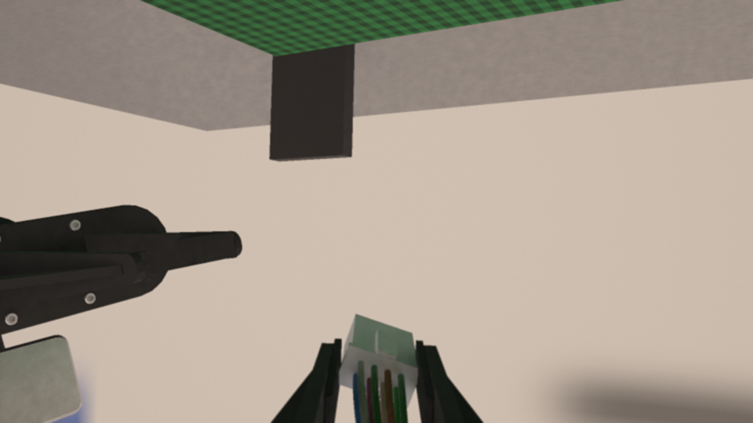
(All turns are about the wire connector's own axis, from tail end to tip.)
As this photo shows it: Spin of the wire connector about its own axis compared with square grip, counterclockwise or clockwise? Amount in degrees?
Clockwise, 18°
